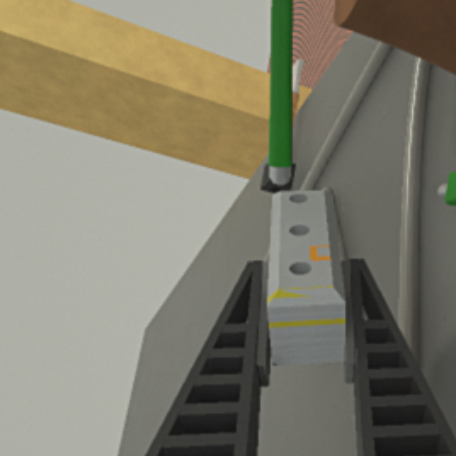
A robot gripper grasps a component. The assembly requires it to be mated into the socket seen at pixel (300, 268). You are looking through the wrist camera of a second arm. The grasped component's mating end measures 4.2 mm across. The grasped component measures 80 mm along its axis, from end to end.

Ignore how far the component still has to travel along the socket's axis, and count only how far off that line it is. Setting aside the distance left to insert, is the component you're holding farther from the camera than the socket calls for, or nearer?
Farther
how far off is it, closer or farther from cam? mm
farther, 7 mm
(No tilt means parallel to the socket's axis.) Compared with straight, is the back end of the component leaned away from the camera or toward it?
Toward the camera
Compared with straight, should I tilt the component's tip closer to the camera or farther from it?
Closer to the camera.
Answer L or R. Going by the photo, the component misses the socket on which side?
L
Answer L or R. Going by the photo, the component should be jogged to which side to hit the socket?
R
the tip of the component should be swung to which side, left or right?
right
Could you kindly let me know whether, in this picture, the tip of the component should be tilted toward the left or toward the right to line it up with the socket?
The tip should be tilted toward the right.
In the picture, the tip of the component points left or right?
left
